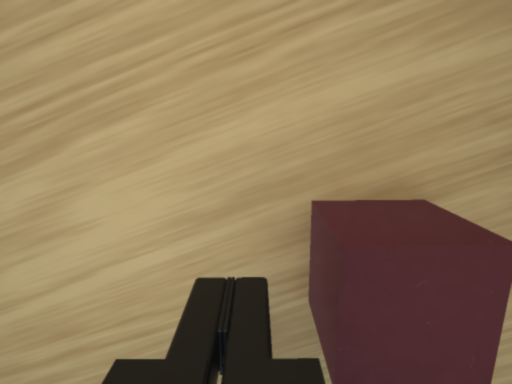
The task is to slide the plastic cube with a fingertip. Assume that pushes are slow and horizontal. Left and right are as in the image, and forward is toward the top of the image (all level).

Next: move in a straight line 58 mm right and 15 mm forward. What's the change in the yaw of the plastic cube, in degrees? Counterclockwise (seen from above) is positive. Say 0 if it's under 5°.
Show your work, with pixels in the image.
The push goes from (231, 294) to (388, 257).
In the image, it goes mostly right.
The center of mass is at (386, 280). Projected to the push's height, it's at (395, 291).
The push's line passes above the center of mass.
Pushing right, above the center of mass, turns it clockwise.
Answer: -22

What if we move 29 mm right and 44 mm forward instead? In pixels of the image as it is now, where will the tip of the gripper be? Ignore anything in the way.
(313, 180)

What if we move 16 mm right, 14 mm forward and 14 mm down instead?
(273, 244)

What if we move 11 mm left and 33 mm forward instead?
(199, 210)

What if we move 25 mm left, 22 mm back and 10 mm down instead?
(174, 326)
